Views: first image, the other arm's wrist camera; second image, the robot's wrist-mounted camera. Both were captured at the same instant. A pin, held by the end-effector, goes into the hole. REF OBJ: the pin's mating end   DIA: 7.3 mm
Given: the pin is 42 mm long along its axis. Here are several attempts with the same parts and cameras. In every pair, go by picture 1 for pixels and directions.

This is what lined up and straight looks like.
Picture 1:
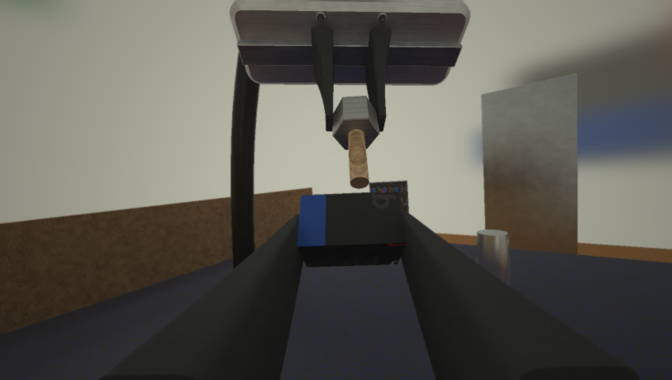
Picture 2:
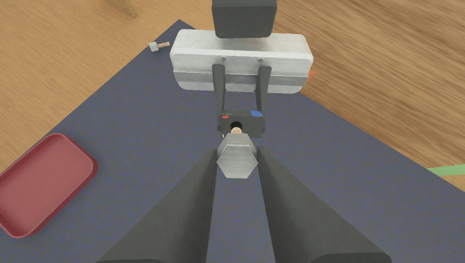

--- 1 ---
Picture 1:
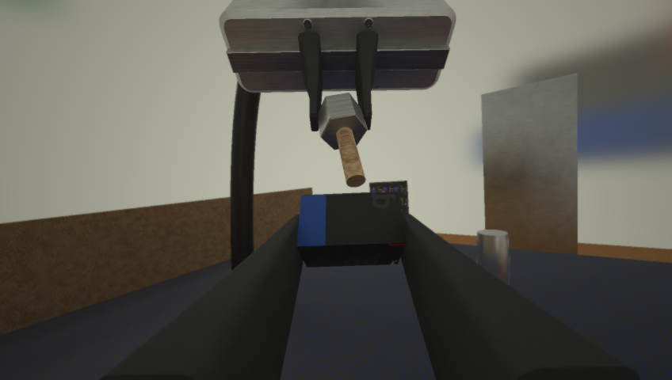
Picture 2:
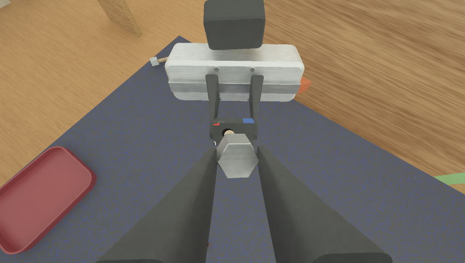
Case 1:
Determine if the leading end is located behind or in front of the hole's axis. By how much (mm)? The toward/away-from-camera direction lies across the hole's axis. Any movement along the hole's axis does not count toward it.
in front, 2.4 mm
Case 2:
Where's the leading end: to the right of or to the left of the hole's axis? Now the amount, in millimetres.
left, 1.3 mm

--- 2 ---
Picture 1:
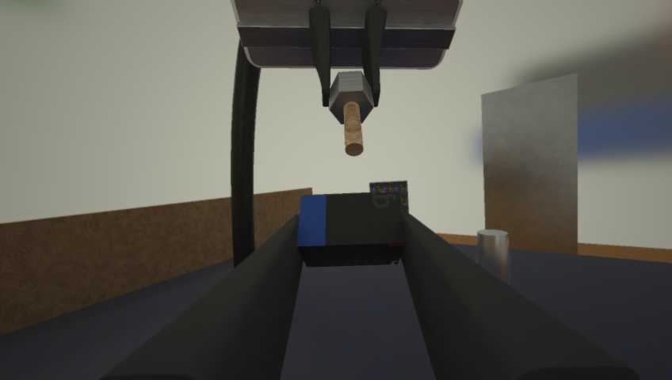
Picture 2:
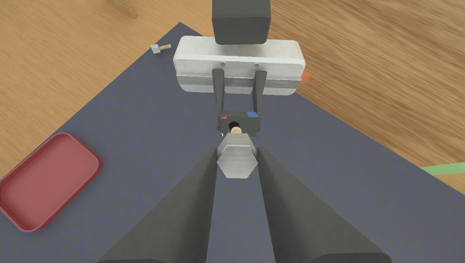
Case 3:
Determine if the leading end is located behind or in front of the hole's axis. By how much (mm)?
in front, 4.5 mm
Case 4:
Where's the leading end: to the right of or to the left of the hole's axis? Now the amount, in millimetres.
left, 1.2 mm
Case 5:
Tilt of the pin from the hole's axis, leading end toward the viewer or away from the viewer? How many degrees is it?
0°

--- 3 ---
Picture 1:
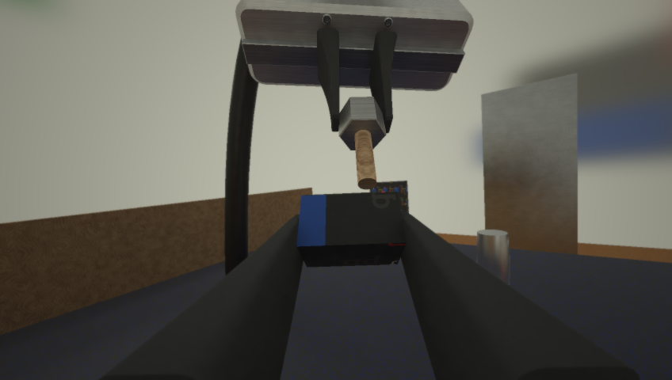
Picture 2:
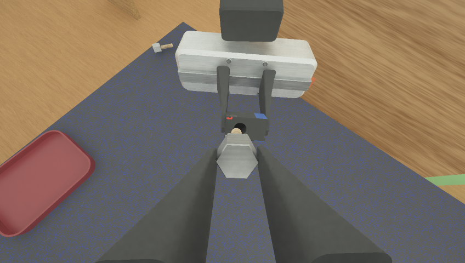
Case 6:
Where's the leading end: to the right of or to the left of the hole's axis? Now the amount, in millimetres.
right, 2.9 mm
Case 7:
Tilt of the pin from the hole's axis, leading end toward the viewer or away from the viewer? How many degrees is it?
0°

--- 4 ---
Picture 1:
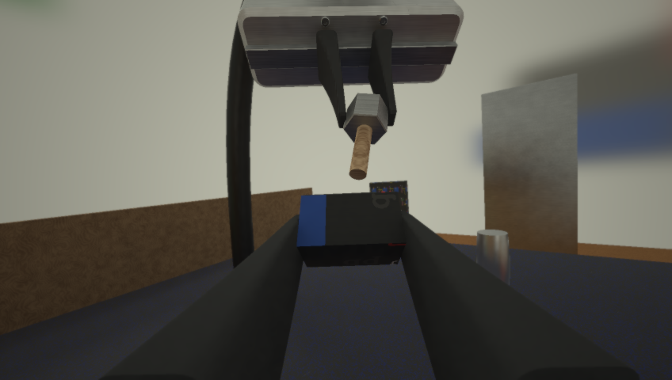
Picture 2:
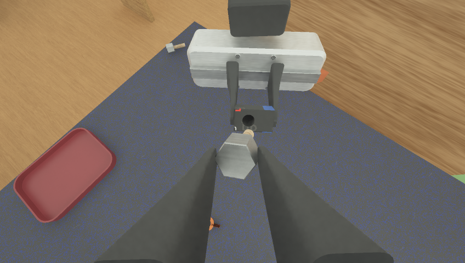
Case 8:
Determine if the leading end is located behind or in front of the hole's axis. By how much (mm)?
behind, 4.8 mm
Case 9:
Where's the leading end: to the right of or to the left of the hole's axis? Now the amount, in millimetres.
left, 0.5 mm
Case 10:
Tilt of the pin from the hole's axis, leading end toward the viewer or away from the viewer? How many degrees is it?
away, 1°
